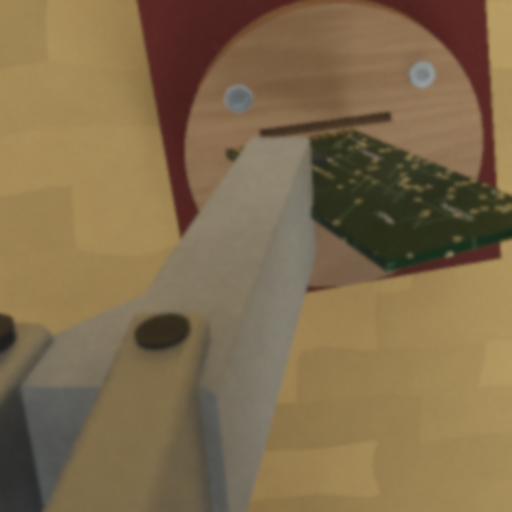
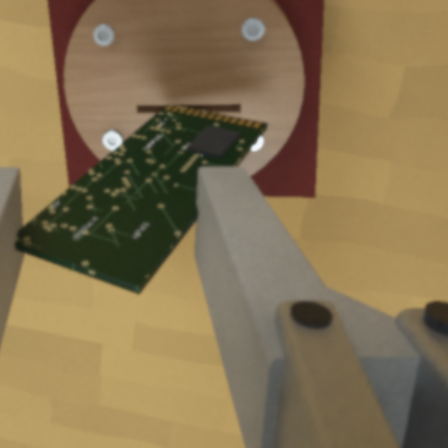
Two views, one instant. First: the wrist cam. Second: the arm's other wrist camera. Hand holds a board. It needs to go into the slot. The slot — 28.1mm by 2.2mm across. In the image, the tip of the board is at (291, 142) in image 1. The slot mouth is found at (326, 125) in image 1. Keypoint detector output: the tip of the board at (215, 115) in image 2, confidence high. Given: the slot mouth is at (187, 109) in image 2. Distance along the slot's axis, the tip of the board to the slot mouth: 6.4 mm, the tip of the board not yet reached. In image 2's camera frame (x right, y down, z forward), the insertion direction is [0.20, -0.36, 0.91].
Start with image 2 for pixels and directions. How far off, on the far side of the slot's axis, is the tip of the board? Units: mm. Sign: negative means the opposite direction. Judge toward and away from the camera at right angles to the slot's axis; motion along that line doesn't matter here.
-2
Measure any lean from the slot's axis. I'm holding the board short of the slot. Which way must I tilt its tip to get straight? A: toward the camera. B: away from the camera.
B
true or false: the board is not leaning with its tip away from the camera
true
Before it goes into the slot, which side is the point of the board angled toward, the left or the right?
It's angled toward the right.
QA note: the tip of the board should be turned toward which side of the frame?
Left
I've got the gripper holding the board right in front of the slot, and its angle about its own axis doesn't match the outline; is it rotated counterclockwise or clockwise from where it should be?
It's rotated 4° clockwise from where it should be.
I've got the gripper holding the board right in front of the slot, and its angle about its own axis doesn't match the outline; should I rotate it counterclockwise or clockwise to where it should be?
Rotate it 4° counterclockwise.
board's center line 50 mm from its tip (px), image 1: (410, 205)
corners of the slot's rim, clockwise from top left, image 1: (259, 130), (390, 111), (391, 121), (260, 139)
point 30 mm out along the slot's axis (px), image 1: (340, 175)
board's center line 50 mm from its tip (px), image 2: (121, 211)
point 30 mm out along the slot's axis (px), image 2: (176, 152)
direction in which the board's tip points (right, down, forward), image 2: [0.50, -0.40, 0.76]
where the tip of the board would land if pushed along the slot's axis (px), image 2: (216, 107)
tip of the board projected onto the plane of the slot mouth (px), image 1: (290, 132)
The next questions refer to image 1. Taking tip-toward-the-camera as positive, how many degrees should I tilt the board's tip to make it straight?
2 degrees
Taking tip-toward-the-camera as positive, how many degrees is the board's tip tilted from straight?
-2 degrees
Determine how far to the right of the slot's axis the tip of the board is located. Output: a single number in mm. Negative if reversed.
-8
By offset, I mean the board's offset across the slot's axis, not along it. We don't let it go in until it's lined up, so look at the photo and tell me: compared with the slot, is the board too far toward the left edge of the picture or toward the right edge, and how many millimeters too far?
Toward the left edge, 8 mm
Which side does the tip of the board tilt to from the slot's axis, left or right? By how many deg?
left, 19°
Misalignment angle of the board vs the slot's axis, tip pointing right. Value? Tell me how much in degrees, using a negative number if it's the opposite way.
-19
